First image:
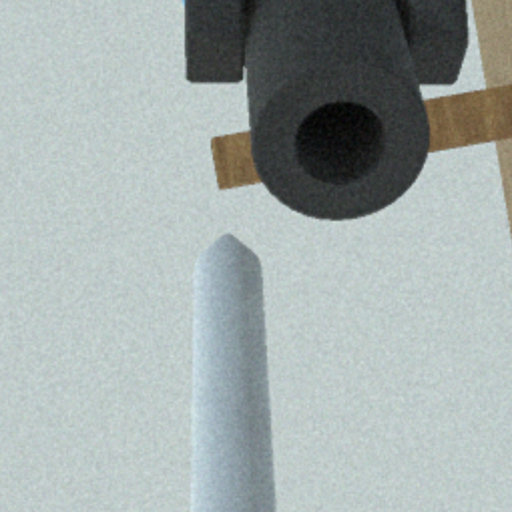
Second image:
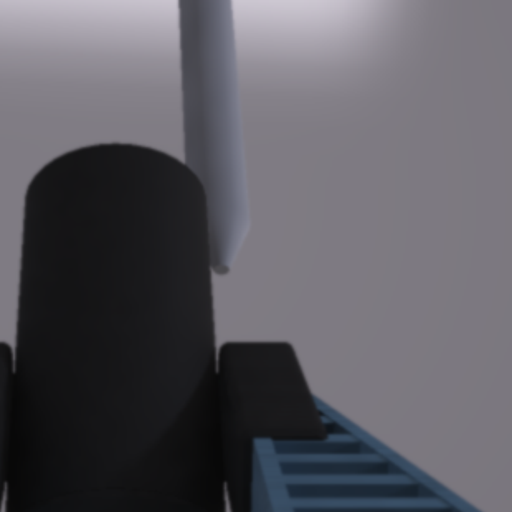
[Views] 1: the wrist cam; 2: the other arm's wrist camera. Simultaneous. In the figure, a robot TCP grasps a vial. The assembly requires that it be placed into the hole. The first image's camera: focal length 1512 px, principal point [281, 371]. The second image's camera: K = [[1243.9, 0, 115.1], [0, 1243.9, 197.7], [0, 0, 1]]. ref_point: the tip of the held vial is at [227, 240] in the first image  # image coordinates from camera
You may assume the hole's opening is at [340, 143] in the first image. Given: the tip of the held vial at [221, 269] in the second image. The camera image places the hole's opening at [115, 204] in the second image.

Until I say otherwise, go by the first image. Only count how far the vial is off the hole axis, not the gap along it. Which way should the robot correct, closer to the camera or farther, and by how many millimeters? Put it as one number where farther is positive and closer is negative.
-12 mm
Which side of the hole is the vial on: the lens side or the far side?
the far side
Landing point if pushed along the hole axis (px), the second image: [221, 272]
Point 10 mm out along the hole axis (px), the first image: [347, 182]
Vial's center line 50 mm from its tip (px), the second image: [205, 16]
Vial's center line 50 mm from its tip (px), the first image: [233, 492]
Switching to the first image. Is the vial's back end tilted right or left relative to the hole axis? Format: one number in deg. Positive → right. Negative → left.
0
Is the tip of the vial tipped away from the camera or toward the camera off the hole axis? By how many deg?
Away, 1°
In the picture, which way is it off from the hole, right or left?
left
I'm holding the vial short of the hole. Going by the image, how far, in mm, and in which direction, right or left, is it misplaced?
15 mm, left
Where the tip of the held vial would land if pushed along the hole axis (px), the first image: [227, 239]
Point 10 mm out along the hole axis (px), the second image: [115, 144]
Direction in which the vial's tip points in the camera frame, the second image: [-0.01, 0.75, -0.66]
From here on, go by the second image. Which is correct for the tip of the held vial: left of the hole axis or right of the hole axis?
Right
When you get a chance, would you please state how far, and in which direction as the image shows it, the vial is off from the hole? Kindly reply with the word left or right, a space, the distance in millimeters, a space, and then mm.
right 13 mm
